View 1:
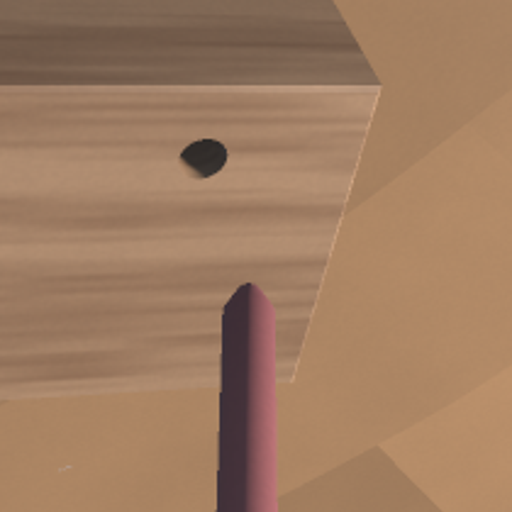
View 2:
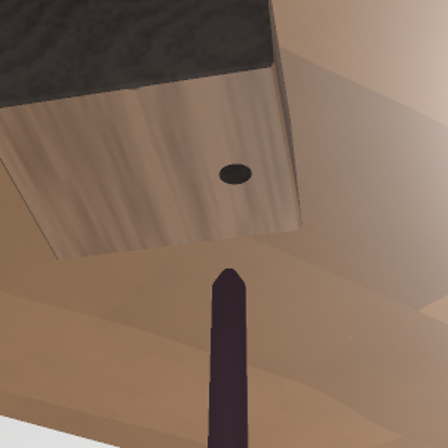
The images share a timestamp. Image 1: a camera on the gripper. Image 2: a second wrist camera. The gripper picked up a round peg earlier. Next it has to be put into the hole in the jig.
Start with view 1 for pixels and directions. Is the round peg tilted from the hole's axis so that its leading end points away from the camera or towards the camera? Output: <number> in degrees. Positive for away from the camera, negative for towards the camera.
+7
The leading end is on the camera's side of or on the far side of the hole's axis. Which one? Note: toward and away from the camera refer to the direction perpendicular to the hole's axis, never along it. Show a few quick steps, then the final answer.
View 1: leading end at (249, 292), hole at (202, 159)
View 2: leading end at (229, 274), hole at (235, 174)
Let g be the gap along the axis, d the offset away from view 1's camera, and s the offset to the right in view 1
s ≈ -0.6 mm
In view 1 it looks 14.7 mm out along the axis: 0.66 g + 0.75 d = 14.7
In view 2 it looks -1.9 mm across the axis (right is positive): -0.84 d + 0.55 s = -1.9
Solving: g = 20.1 mm, d = 1.9 mm
So: far side
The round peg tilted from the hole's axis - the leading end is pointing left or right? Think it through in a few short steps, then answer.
Leading end at (249, 292)
20 mm back along its center line: (247, 434)
If it were straight, that would be at (304, 437)
The difference has a component of 52.2 px left
At about 10.65 px/mm, that's 52.2 / 10.65 = 4.9 mm
Its rear end leans asin(4.9 / 20) = 14° that way, so its leading end points right
So: right
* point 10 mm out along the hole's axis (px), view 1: (224, 215)
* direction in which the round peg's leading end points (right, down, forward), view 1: [0.04, -0.63, 0.78]
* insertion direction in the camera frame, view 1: [-0.23, -0.64, 0.73]
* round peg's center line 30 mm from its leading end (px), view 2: (228, 420)
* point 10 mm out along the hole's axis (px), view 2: (238, 220)
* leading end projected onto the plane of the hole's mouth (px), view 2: (224, 177)
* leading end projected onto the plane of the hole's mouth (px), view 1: (202, 172)
